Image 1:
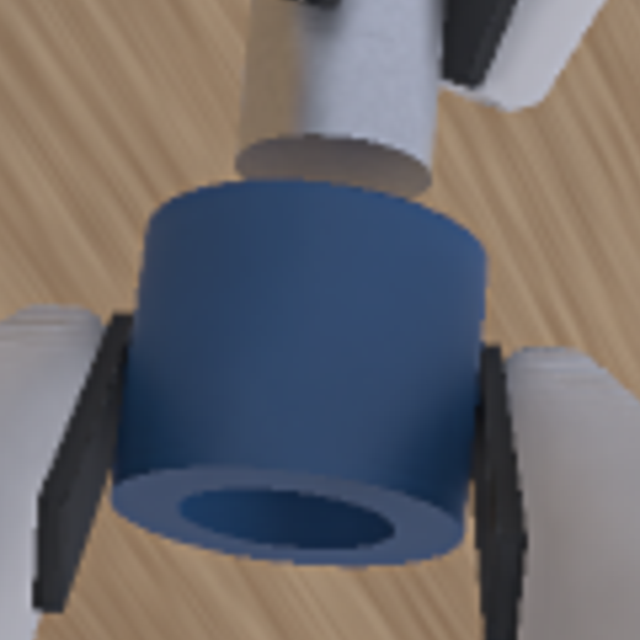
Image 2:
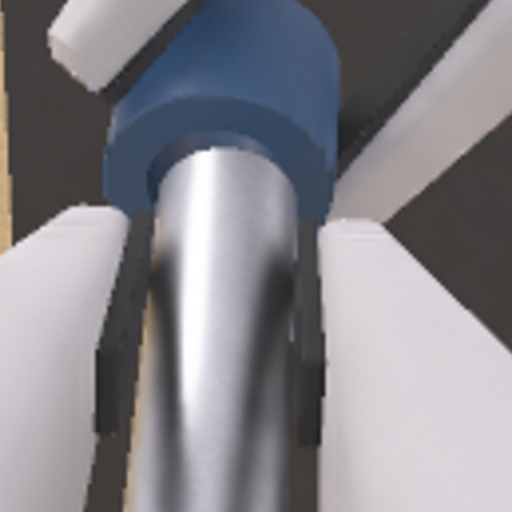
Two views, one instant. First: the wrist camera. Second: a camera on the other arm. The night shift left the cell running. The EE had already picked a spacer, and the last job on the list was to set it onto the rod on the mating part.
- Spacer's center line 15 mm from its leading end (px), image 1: (293,459)
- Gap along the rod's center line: 0.0045 m
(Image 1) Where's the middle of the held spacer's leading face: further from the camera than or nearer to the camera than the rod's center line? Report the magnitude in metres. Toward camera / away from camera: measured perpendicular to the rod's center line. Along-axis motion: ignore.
Further, 0.0021 m
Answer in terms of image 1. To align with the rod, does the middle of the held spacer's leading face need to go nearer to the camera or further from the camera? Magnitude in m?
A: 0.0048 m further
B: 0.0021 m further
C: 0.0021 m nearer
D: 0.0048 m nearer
C
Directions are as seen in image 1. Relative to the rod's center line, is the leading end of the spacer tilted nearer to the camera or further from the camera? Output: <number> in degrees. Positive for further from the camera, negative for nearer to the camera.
1
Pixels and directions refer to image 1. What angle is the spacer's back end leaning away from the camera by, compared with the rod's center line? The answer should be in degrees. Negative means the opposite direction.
-1
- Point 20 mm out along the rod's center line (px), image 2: (235,77)
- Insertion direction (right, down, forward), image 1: [0.08, -0.94, 0.33]
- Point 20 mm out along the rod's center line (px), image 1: (307,462)
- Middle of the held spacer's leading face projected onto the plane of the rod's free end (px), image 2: (215,216)
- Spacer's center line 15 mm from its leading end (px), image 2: (228,94)
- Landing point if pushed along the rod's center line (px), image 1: (322,183)
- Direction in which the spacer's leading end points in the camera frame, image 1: [0.11, -0.93, 0.35]
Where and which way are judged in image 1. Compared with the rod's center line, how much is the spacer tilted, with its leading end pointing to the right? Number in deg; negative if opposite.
1
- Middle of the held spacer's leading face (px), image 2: (217,186)
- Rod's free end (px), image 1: (333,172)
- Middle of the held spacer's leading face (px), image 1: (317,245)
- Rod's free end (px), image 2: (226,202)
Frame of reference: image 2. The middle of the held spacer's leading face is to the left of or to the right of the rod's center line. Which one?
Left
